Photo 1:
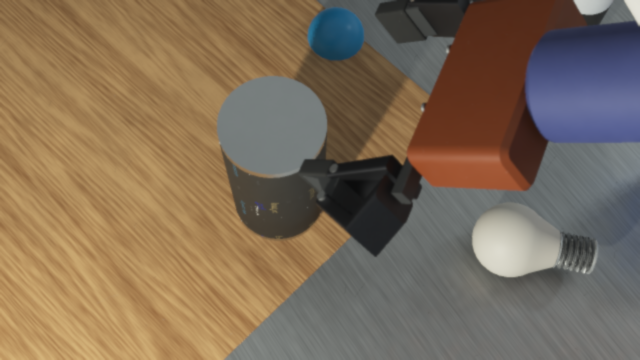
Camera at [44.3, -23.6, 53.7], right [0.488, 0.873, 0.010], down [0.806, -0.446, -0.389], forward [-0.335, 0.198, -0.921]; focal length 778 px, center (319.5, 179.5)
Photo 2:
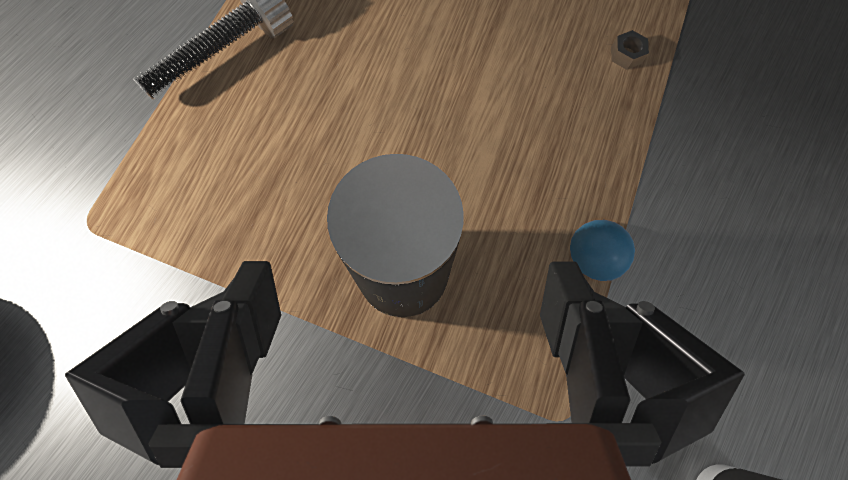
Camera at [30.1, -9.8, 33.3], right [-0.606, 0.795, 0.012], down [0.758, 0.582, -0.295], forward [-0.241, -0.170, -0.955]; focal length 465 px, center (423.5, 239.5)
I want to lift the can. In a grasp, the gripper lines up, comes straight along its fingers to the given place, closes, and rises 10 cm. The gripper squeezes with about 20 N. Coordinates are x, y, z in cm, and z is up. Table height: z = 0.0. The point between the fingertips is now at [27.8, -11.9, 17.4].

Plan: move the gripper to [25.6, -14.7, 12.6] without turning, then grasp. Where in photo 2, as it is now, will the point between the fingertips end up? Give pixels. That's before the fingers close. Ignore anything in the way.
[394, 235]

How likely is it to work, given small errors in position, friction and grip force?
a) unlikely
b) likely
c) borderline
c

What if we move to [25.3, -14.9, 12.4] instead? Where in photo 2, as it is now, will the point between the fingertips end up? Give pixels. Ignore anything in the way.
[395, 230]

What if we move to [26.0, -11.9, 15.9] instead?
[440, 259]

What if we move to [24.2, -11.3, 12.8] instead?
[471, 254]

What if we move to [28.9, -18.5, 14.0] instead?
[278, 234]

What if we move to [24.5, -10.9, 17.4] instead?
[489, 233]

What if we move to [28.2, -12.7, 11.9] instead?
[395, 308]

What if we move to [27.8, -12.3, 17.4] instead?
[403, 284]

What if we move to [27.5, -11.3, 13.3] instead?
[429, 309]
